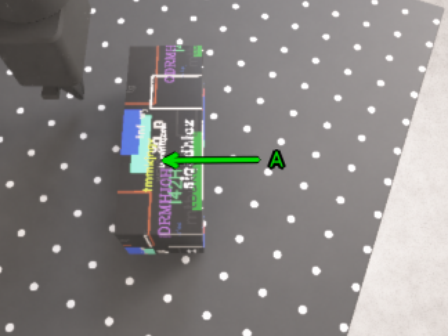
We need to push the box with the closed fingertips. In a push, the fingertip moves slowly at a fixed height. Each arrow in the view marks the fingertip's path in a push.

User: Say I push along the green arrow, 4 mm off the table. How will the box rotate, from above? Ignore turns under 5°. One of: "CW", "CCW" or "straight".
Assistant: straight
